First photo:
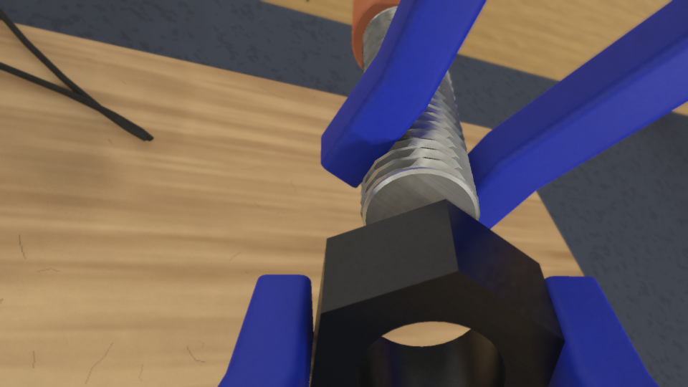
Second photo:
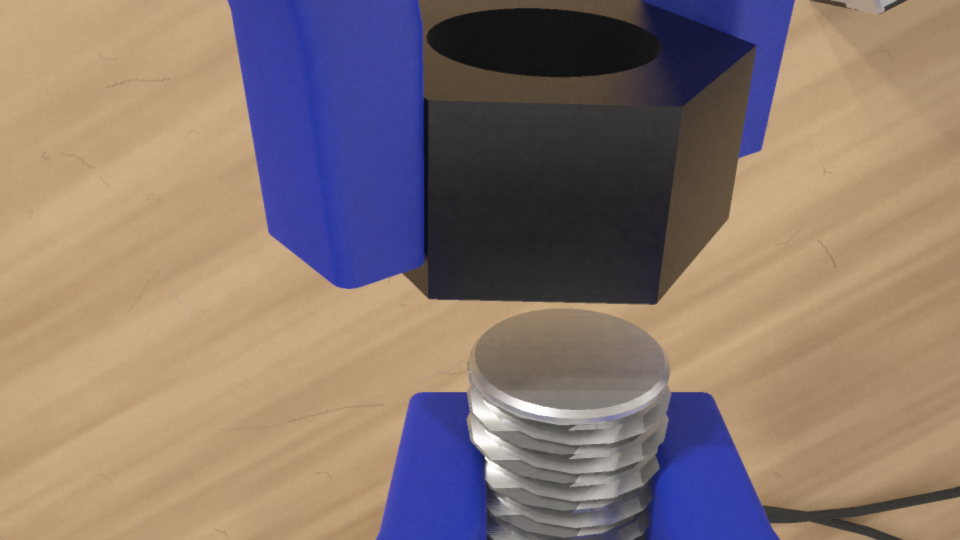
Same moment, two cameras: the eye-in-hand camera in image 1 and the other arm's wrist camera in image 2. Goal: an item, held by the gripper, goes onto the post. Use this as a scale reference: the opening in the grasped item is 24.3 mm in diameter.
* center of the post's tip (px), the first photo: (420, 219)
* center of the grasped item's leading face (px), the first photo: (422, 297)
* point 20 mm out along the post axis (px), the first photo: (427, 286)
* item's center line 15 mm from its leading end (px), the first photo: (428, 354)
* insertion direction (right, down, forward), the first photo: [0.02, -0.56, 0.83]
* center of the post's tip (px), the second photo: (569, 355)
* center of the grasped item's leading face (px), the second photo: (533, 216)
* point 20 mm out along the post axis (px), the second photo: (577, 194)
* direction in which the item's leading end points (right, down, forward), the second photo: [-0.03, 0.87, 0.49]
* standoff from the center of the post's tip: 14.8 mm
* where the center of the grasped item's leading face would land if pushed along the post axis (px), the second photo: (529, 328)
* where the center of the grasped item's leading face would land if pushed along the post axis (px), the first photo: (417, 248)
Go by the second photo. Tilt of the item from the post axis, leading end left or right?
left
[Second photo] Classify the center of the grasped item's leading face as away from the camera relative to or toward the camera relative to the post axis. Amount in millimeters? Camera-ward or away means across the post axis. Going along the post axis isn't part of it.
away, 5.5 mm
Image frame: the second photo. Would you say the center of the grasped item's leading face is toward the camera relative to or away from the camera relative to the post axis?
away
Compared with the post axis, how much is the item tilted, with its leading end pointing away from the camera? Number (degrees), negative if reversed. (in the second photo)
1.6
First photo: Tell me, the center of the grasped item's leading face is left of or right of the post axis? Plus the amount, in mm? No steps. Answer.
left, 1.2 mm
